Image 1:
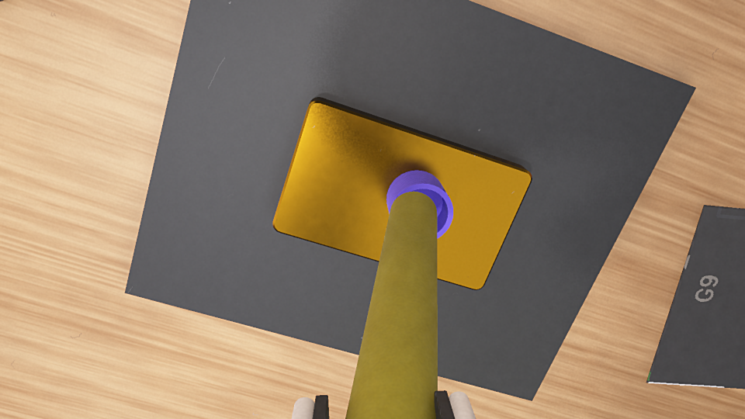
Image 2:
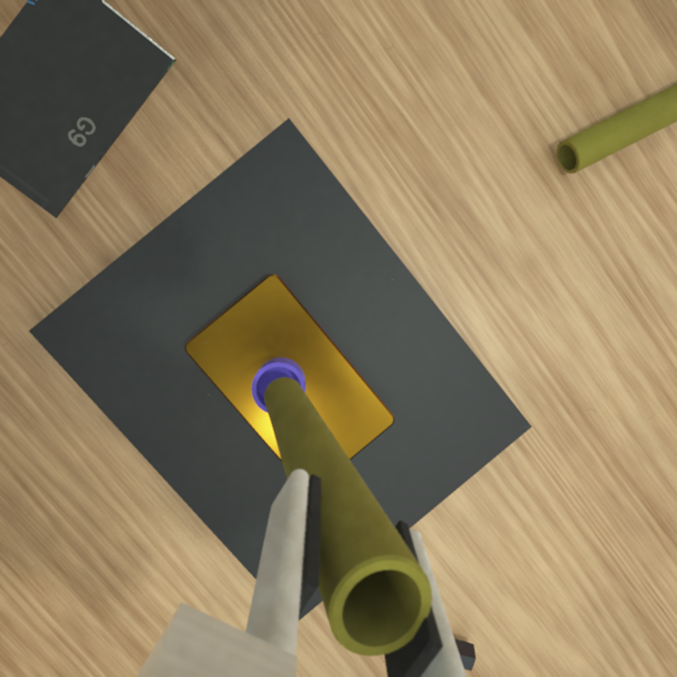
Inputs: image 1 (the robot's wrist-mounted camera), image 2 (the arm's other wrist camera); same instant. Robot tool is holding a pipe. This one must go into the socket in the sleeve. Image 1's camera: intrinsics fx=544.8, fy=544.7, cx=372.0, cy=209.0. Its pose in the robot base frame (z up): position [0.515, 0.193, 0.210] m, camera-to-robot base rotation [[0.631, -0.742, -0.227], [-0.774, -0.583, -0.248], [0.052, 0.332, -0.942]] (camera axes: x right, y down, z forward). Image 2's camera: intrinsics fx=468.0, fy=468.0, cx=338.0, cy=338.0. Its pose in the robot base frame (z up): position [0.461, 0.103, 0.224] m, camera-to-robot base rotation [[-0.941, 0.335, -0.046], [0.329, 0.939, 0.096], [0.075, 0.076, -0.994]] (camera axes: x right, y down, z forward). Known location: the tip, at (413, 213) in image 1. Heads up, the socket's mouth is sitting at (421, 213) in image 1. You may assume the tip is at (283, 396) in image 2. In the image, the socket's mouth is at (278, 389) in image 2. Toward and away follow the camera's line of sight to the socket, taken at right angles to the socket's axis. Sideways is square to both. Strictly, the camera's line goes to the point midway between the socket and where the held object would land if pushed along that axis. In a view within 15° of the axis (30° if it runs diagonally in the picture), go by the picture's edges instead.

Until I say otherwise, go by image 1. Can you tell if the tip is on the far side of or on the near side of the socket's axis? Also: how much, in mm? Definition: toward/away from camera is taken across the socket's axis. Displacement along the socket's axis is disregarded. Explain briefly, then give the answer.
Tip at (413, 213), socket at (421, 213)
Gap along the axis ≈ 2.4 mm
Pushed straight in, it lands at (412, 211)
Its miss has a component of 5.9 px to the near side
Scale that way ≈ 2.72 px/mm
Offset = 5.9 / 2.72 = 2.2 mm
Final answer: near side, 2.2 mm
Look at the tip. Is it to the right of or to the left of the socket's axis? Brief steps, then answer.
Tip at (413, 213), socket at (421, 213)
Gap along the axis ≈ 2.4 mm
Pushed straight in, it lands at (412, 211)
Its miss has a component of 7.6 px left
Scale that way ≈ 2.92 px/mm
Offset = 7.6 / 2.92 = 2.6 mm
Final answer: left
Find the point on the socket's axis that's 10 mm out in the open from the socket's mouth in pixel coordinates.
(426, 224)
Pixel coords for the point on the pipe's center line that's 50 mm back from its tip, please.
(405, 286)
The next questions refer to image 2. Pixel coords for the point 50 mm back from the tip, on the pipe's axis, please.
(303, 437)
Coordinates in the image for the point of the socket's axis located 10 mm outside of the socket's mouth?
(277, 393)
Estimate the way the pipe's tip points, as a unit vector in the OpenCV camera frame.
[-0.23, -0.13, 0.97]
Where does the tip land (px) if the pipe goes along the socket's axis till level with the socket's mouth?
(284, 395)
